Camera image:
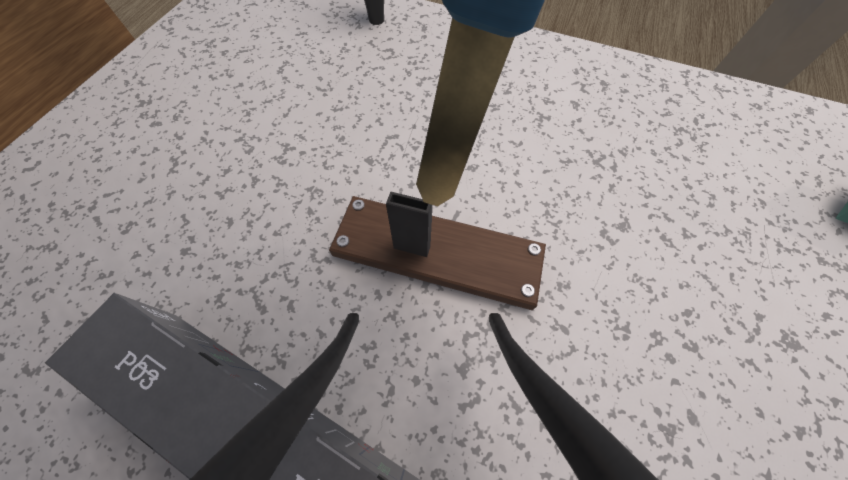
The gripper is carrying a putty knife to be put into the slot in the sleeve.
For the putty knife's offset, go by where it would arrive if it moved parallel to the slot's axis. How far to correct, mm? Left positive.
7.7 mm
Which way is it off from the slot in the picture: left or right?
Right
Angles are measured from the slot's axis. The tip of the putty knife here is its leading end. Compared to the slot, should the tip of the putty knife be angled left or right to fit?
Right.
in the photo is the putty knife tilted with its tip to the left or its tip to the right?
left
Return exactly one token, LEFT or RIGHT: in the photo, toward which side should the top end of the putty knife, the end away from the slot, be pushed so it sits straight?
LEFT
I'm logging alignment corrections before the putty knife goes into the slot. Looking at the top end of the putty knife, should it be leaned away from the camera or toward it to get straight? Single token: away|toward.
toward
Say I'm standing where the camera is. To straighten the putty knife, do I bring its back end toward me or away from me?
Toward
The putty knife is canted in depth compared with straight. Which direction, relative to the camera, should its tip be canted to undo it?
Away from the camera
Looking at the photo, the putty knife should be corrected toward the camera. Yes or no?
No
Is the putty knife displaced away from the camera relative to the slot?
No
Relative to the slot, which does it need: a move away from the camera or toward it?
away
